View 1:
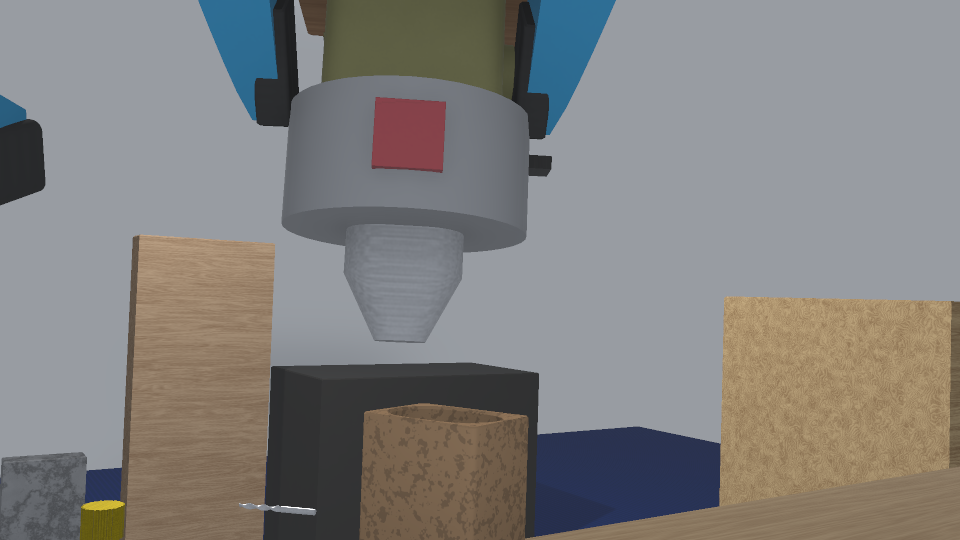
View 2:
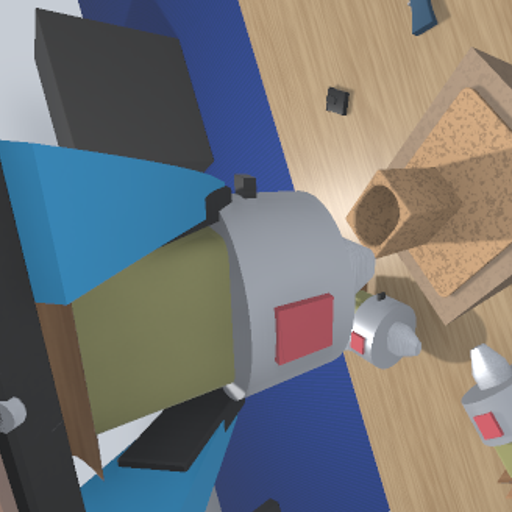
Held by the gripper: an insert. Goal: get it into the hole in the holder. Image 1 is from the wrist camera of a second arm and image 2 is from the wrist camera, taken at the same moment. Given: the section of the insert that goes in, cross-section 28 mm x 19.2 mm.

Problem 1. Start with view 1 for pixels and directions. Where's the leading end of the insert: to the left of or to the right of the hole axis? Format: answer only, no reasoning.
left
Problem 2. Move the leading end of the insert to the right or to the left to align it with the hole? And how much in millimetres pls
12 mm right
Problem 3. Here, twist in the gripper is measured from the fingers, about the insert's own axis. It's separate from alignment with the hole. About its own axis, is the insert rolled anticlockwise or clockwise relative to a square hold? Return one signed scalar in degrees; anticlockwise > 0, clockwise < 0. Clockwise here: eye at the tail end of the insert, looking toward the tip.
0
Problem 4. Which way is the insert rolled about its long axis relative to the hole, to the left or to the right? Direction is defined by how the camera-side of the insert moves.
right
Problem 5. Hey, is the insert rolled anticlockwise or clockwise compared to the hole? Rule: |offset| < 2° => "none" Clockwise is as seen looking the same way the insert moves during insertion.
anticlockwise
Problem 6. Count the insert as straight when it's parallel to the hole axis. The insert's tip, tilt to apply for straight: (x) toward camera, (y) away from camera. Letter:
y
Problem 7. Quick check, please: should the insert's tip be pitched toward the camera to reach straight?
No
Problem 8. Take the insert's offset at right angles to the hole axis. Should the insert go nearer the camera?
No
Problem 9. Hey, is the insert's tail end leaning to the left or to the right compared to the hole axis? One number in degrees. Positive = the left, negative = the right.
-1
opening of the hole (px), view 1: [446, 413]
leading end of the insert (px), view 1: [399, 341]
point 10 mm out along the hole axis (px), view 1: [448, 374]
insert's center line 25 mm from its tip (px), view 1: [405, 236]
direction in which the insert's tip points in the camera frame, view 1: [-0.04, 0.99, -0.14]
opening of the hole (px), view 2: [375, 216]
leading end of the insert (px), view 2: [368, 263]
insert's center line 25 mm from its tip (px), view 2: [308, 276]
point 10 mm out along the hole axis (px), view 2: [358, 219]
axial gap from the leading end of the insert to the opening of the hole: 19 mm
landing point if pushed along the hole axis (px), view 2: [401, 253]
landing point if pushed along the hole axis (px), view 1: [396, 423]
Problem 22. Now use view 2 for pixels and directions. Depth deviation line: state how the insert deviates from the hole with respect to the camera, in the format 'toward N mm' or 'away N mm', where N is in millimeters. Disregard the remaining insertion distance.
toward 10 mm
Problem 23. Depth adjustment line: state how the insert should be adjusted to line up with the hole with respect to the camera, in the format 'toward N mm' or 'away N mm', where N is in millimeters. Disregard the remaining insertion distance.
away 10 mm
